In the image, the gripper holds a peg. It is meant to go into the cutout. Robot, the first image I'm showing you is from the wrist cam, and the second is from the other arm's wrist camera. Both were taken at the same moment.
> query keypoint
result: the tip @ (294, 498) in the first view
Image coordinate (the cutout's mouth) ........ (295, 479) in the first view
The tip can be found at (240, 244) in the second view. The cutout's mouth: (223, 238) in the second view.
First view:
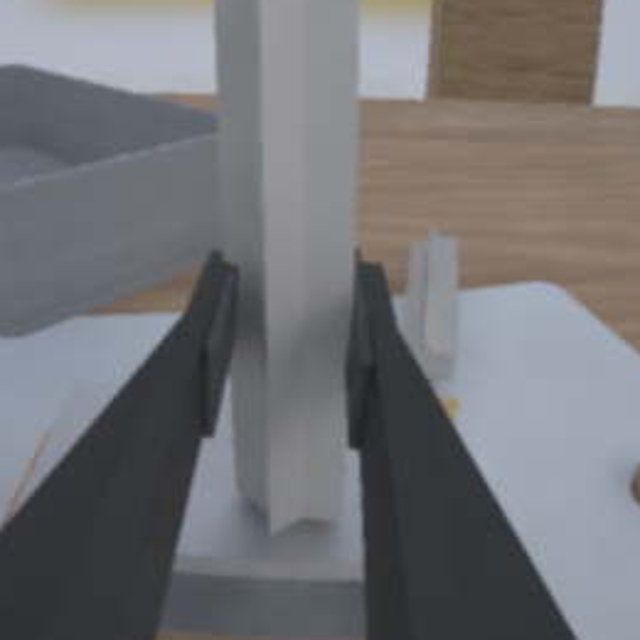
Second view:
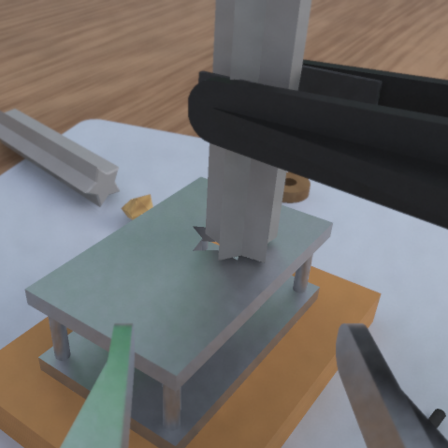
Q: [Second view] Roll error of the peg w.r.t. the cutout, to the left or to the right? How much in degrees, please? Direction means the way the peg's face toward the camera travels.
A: right, 15 degrees

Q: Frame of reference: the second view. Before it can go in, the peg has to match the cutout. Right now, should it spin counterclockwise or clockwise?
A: clockwise

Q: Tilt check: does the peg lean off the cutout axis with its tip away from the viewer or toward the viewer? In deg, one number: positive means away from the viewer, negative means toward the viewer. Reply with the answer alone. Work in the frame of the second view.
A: 3

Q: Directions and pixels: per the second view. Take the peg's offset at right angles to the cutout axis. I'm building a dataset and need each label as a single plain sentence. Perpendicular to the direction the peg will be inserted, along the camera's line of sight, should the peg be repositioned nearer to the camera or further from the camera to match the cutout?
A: It should be repositioned further from the camera.

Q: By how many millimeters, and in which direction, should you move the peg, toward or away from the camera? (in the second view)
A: 3.5 mm away from the camera
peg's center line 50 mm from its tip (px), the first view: (294, 296)
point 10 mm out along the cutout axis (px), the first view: (297, 445)
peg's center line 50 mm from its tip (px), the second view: (255, 91)
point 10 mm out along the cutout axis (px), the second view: (225, 212)
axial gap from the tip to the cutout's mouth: 0.6 mm
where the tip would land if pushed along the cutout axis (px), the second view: (240, 246)
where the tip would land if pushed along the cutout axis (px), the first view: (294, 500)
